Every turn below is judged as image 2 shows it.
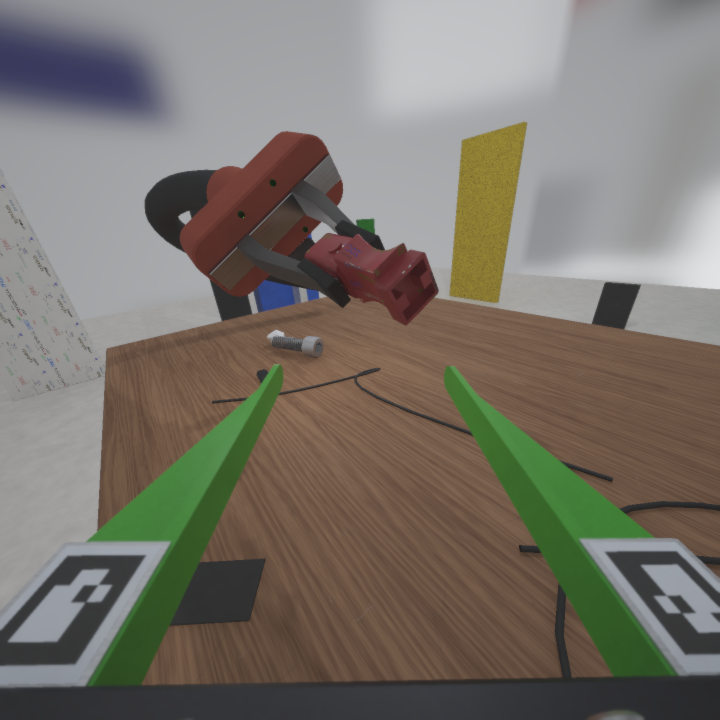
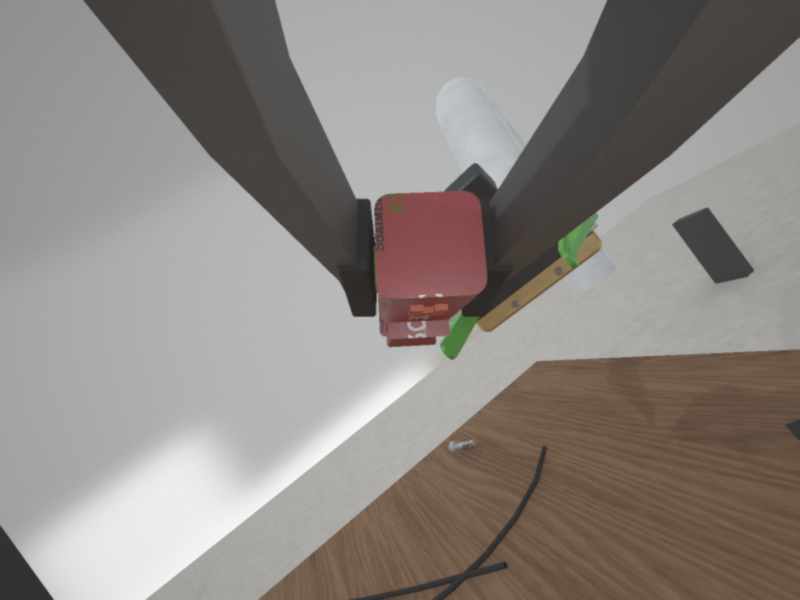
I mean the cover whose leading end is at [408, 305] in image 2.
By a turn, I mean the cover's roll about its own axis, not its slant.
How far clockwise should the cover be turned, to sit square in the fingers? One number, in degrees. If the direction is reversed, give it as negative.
+3
